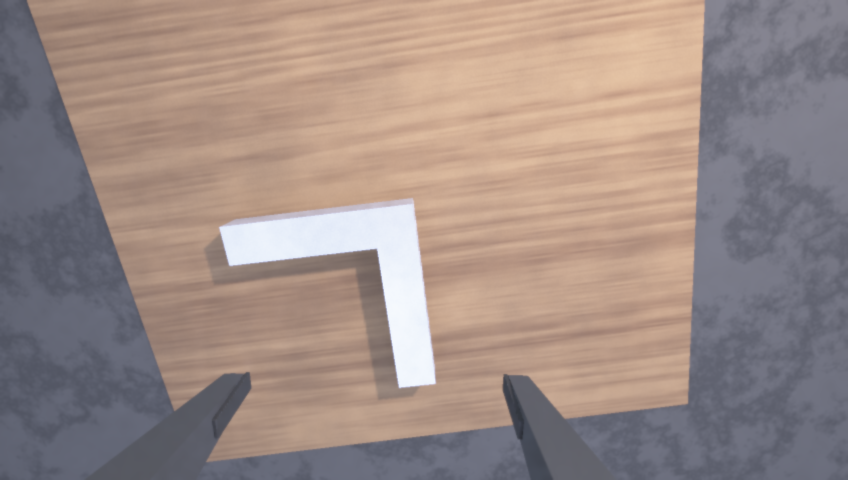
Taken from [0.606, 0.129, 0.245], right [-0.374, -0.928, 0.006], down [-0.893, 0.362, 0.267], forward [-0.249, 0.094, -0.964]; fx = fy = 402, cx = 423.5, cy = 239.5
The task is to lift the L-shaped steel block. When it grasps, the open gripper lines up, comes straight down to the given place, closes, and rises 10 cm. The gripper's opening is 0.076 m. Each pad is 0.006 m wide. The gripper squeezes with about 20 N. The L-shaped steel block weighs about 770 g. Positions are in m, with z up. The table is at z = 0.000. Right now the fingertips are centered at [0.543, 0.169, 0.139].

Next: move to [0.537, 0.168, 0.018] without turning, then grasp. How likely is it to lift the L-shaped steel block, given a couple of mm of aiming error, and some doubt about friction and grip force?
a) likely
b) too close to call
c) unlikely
b
